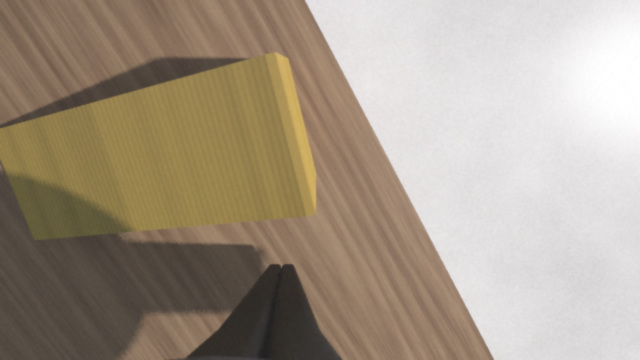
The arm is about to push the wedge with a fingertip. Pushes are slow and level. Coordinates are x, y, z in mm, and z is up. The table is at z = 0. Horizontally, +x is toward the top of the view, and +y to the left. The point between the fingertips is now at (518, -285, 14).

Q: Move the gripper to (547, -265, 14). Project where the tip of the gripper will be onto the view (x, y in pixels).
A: (205, 177)

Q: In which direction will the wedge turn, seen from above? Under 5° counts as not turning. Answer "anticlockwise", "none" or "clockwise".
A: none
